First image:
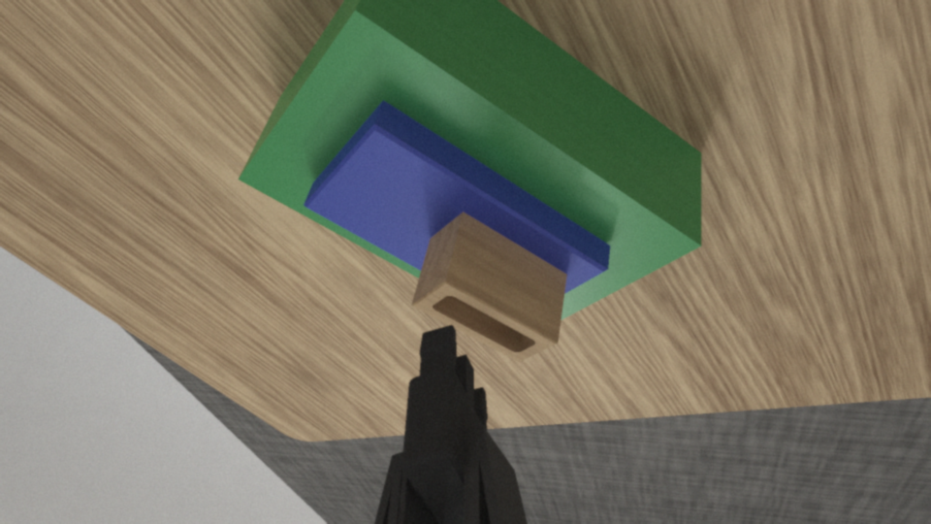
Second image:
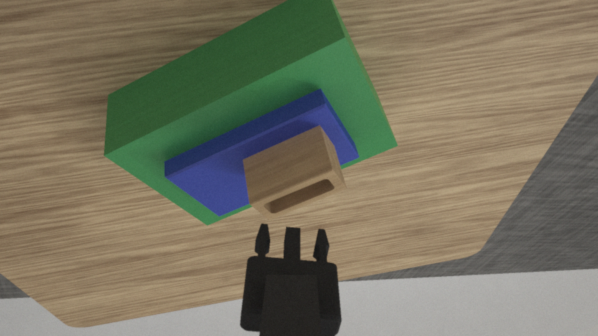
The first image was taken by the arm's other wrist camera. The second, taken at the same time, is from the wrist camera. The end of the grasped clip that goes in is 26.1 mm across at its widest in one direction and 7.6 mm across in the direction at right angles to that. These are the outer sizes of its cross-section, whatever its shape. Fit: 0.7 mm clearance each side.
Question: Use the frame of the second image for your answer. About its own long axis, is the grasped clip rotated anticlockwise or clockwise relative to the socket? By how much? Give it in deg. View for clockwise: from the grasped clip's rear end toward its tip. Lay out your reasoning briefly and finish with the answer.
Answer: Across its tip, its midline runs from (260, 230) to (323, 236)
Matched to the socket, that would run from (264, 244) to (321, 223)
So it's rolled about 34° clockwise
Final answer: Clockwise, 34°

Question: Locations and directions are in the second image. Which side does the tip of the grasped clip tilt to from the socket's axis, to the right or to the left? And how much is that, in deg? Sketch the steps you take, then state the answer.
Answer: Tip at (292, 233)
10 mm back along its center line: (291, 253)
If it were straight, that would be at (297, 258)
The difference has a component of 4.1 px to the left
At about 2.85 px/mm, that's 4.1 / 2.85 = 1.4 mm
Its rear end leans asin(1.4 / 10) = 8° that way, so its tip points to the right
Final answer: Right, 8°

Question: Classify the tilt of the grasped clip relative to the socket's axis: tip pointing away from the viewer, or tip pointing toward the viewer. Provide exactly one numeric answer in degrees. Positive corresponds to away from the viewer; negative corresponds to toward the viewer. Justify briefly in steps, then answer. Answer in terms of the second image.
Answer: Tip at (292, 233)
10 mm back along its center line: (291, 253)
If it were straight, that would be at (297, 258)
The difference has a component of 4.1 px toward the viewer
At about 1.24 px/mm, that's 4.1 / 1.24 = 3.3 mm
Its rear end leans asin(3.3 / 10) = 19° that way, so its tip points away from the viewer
Final answer: +19

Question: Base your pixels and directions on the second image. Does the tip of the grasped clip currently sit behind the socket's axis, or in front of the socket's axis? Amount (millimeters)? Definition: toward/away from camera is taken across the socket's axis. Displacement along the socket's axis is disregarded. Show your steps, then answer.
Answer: The second image: tip at (292, 233), socket at (298, 196)
The first image: tip at (455, 364), socket at (484, 325)
Let g be the gap along the axis, d the offset away from the second image's camera, and s the offset to the right in the second image
s ≈ -5.4 mm
In the second image it looks 12.6 mm out along the axis: 0.85 g + 0.53 d + 0.01 s = 12.6
In the first image it looks -4.9 mm across the axis (right is positive): -0.75 d + 0.66 s = -4.9
Solving: g = 13.8 mm, d = 1.8 mm
Final answer: Behind, 1.8 mm

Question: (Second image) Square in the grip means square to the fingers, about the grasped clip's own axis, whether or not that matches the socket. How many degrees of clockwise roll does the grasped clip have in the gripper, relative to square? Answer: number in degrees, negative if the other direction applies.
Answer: +7

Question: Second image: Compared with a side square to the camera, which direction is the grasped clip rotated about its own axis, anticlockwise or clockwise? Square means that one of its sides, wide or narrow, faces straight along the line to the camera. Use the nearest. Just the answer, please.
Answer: Clockwise
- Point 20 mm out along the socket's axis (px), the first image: (469, 397)
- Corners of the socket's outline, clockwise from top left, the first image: (429, 307), (449, 294), (538, 342), (516, 353)
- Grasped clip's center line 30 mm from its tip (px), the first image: (453, 467)
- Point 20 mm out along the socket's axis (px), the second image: (309, 243)
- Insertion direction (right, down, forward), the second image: [-0.19, -0.79, 0.58]
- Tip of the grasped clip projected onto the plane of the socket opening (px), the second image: (285, 202)
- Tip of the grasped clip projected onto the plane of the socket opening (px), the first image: (466, 315)
